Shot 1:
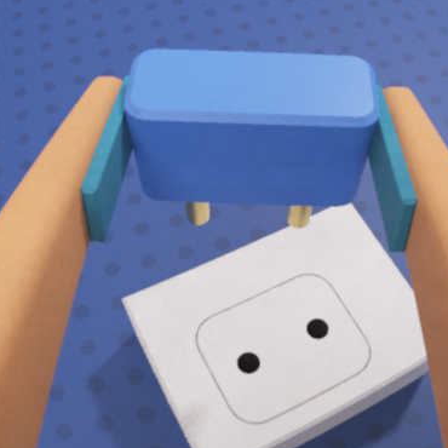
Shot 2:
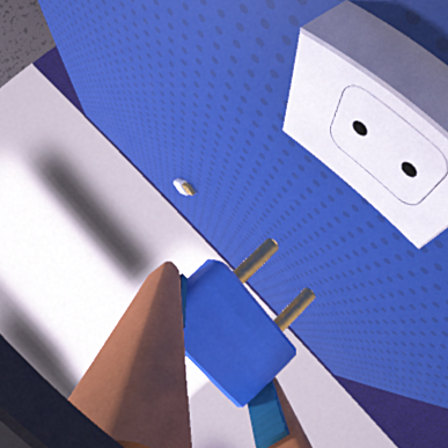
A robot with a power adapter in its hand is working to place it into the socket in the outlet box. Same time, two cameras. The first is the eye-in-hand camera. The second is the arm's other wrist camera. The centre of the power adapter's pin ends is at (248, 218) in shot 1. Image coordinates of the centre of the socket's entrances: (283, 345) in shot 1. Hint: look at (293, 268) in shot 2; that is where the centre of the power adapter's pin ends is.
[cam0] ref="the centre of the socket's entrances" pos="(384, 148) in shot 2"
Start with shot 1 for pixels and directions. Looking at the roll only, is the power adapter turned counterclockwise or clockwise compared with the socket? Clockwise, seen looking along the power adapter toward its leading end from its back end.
Clockwise

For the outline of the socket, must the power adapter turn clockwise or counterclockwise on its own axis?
Counterclockwise

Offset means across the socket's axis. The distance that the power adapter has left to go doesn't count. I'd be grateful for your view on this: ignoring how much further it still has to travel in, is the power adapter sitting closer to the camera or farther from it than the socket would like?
farther

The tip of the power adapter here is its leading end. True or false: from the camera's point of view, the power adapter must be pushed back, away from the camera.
False
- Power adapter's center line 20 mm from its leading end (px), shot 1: (250, 156)
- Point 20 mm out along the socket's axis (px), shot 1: (289, 316)
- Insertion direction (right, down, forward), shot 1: [-0.04, 0.65, 0.76]
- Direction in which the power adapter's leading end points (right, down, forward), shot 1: [-0.04, 0.65, 0.76]
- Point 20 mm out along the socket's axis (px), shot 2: (347, 188)
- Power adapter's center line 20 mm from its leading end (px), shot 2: (243, 317)
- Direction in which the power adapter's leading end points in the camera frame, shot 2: [0.73, -0.67, 0.14]
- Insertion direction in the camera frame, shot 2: [0.73, -0.67, 0.14]
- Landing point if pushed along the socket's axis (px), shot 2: (377, 178)
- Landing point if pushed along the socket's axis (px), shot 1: (245, 304)
